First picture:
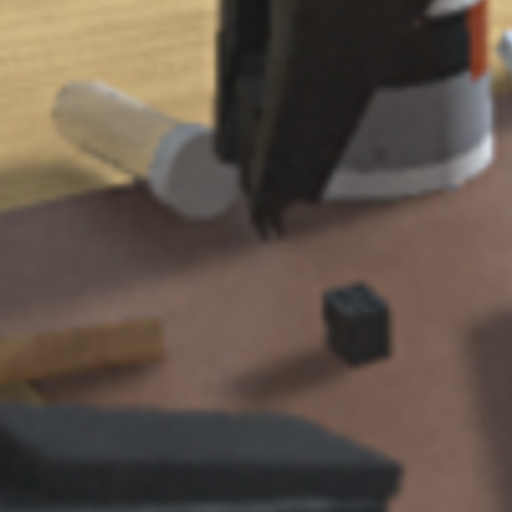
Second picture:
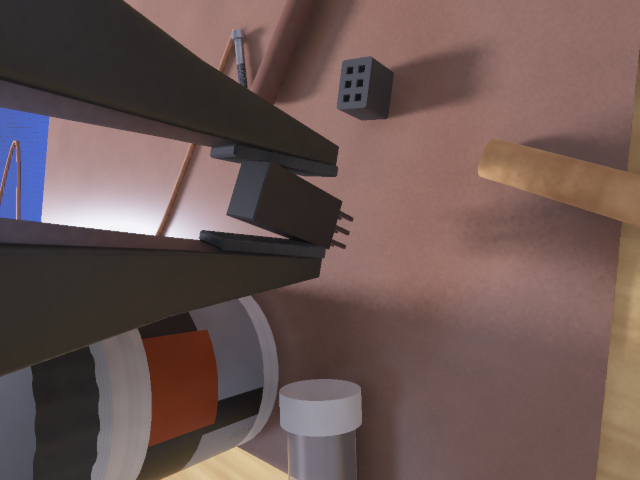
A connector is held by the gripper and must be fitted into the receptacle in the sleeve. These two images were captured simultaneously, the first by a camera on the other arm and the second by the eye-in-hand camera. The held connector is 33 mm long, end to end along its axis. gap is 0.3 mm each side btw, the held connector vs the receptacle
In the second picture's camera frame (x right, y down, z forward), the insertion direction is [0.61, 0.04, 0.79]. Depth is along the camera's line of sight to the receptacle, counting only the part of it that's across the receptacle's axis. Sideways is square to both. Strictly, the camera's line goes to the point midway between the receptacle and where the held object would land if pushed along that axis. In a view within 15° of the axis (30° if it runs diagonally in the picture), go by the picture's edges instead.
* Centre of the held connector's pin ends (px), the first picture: (266, 230)
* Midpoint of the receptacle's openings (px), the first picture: (355, 298)
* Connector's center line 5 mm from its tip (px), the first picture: (266, 210)
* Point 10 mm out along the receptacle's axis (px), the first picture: (352, 250)
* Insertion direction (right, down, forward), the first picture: [0.04, 0.91, 0.42]
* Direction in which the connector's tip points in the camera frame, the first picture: [-0.05, 0.82, 0.57]
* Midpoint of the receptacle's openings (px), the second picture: (353, 83)
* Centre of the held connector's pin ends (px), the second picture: (342, 232)
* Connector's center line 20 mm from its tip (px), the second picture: (291, 208)
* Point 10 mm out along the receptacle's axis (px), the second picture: (330, 69)
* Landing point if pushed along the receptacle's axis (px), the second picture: (344, 232)
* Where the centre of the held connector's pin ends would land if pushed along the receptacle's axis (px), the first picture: (267, 235)
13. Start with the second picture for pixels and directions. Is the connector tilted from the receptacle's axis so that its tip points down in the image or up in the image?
Down
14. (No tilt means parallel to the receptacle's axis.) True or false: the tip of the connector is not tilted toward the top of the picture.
True
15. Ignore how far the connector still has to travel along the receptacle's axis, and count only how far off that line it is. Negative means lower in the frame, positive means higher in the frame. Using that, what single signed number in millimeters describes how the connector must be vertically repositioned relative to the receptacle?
+35.4 mm
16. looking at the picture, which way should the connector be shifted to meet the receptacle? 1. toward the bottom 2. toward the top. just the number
2
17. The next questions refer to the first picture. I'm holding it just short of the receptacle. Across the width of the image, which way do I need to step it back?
To the right.
